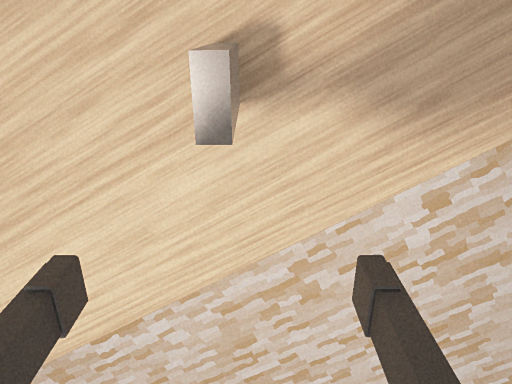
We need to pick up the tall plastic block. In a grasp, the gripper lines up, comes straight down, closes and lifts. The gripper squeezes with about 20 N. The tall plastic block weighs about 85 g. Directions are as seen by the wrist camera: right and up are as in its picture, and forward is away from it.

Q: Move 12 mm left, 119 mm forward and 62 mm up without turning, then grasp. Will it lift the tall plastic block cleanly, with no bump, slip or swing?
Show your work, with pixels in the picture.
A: Open fingertips: (155, 133) and (283, 133)
Their height above the table: 71 mm
Way in: clear.
The fingers overlap it by 41 mm from their tips.
Width at the pads: 18 mm
Once gripped, the pads press on it head-on.
Weight: about 85 g
Center of mass: (220, 84), 22 mm horizontally from the middle of where it's gripped
The pads can hold that.
Answer: Yes

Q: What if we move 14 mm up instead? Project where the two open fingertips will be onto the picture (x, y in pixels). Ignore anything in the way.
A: (84, 231) and (354, 231)

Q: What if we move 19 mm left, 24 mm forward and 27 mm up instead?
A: (63, 187) and (284, 187)
